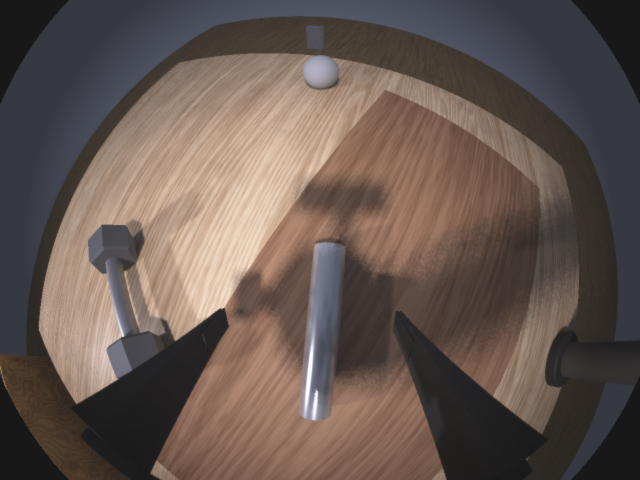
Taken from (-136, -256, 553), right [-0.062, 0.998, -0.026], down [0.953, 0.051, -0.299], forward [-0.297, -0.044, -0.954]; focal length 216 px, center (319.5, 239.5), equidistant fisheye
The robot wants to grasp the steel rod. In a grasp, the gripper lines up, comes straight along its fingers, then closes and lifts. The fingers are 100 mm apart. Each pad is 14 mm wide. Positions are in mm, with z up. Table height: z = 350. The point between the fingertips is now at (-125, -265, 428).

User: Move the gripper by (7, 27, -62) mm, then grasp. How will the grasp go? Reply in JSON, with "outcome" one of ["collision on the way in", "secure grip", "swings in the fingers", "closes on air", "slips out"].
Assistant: {"outcome": "secure grip"}
